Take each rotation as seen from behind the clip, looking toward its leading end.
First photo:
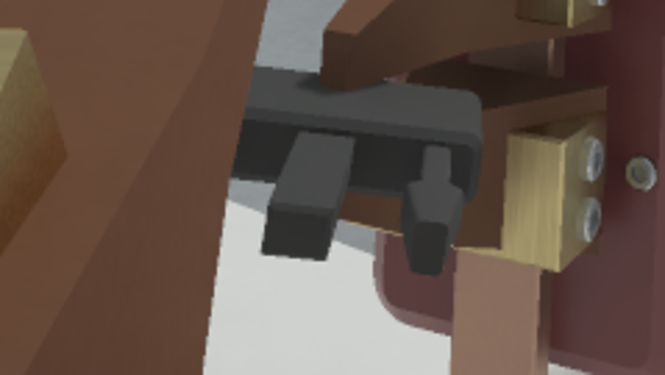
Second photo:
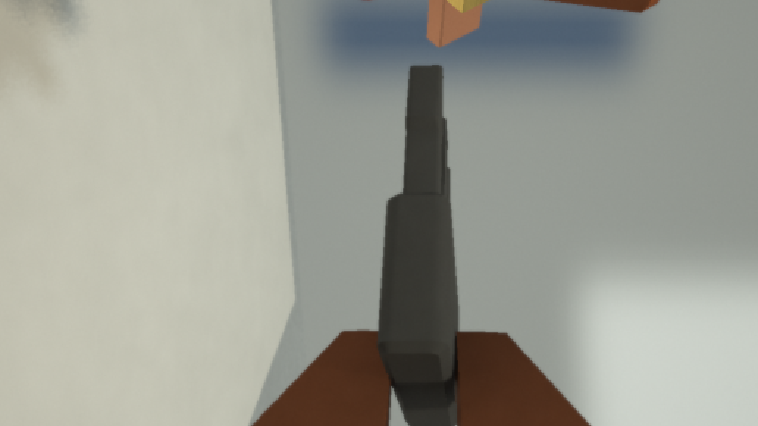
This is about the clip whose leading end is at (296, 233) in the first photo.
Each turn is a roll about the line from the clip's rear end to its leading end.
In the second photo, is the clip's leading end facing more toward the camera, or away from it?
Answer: away
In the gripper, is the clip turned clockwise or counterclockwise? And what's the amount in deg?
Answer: 4.6° counterclockwise
